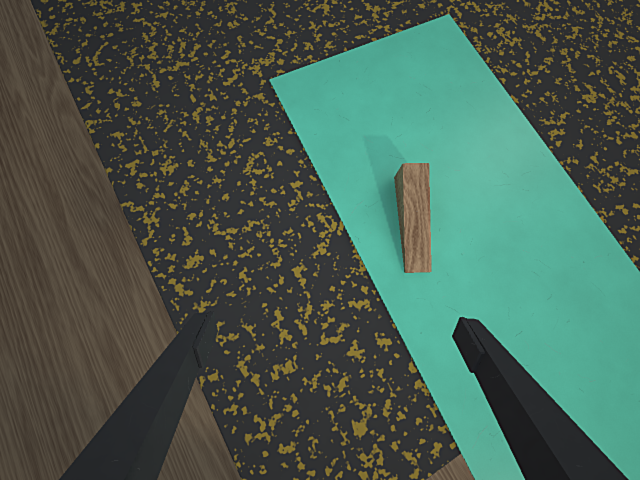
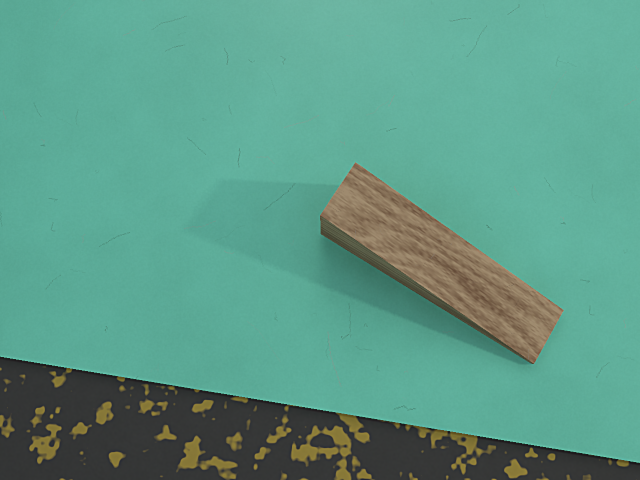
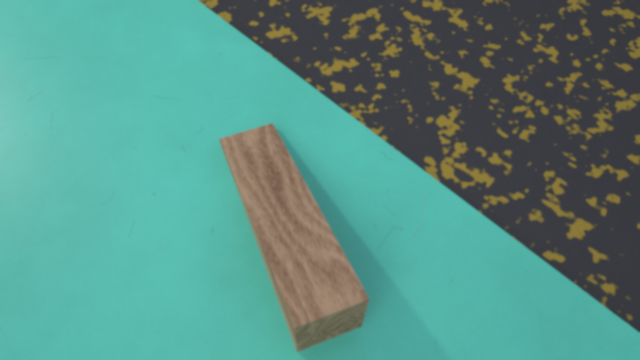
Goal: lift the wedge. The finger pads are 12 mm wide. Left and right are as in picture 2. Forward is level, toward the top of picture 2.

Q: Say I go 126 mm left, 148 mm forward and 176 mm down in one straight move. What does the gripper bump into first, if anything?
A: The wedge
